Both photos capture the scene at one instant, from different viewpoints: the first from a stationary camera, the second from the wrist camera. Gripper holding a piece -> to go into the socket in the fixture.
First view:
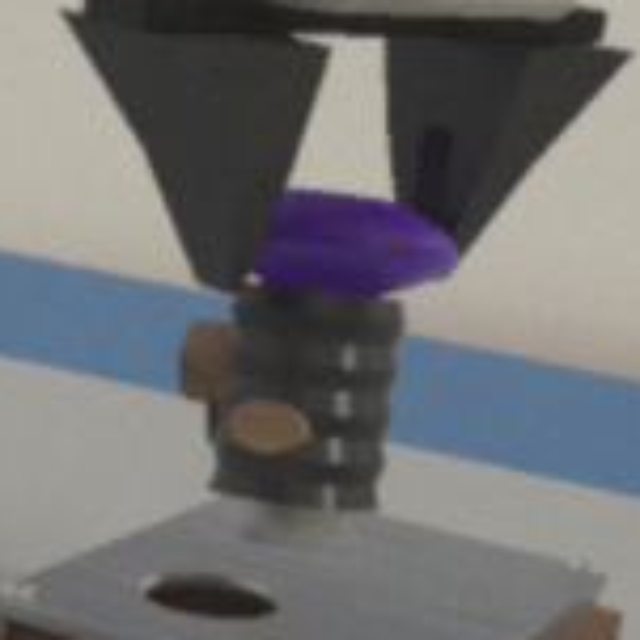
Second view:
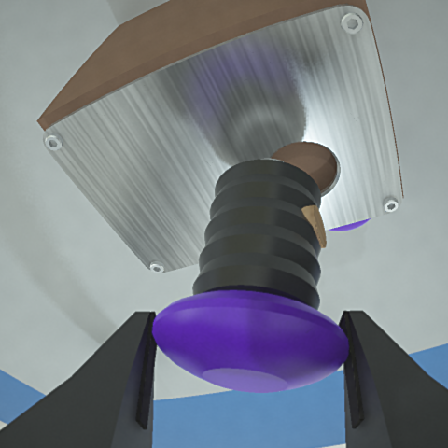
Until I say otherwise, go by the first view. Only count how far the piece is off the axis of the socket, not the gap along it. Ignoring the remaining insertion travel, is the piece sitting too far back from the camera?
Yes.
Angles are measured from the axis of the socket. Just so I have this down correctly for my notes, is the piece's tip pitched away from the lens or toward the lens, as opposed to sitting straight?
Toward
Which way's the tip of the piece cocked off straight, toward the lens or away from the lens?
Toward
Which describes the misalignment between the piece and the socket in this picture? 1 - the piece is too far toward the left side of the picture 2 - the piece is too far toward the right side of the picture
2
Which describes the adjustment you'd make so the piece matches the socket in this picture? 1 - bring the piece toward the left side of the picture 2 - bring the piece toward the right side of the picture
1
